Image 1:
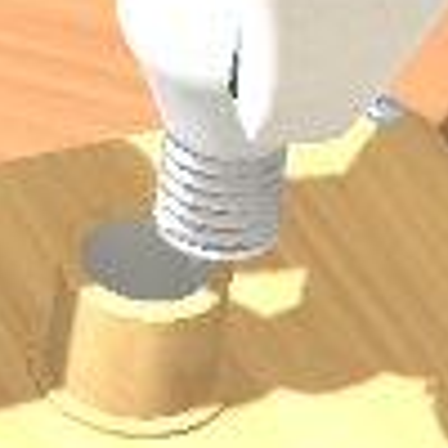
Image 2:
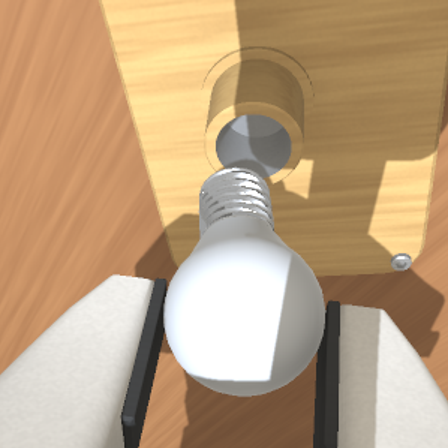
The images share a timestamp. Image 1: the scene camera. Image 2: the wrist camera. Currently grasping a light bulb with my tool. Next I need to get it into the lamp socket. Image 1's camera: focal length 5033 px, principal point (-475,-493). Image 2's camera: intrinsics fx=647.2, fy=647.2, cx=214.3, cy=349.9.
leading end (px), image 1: (215,228)
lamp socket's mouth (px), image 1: (146,258)
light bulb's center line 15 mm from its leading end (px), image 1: (228,111)
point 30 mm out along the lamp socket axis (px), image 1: (177,44)
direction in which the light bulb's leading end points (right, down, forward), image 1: [-0.03, 0.90, 0.44]
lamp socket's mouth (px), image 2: (253,148)
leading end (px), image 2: (234,194)
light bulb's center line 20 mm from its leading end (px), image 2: (240,270)
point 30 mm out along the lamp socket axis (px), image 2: (244,259)
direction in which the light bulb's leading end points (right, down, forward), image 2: [-0.04, -0.81, 0.59]
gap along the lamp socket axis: 6 mm
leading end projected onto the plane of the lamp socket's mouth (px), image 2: (236,173)
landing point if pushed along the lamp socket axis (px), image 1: (208,272)
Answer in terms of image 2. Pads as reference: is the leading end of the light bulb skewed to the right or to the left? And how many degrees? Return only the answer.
9° left
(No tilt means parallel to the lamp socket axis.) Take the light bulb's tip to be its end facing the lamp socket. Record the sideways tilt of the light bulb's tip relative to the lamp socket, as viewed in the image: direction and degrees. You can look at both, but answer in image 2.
Left, 7°
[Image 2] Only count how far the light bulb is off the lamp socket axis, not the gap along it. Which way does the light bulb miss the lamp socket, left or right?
left
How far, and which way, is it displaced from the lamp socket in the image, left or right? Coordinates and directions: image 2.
3 mm left
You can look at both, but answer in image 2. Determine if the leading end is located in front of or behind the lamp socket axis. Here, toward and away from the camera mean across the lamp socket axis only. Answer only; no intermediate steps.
behind
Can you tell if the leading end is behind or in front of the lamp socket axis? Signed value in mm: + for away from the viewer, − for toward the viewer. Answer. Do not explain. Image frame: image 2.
6
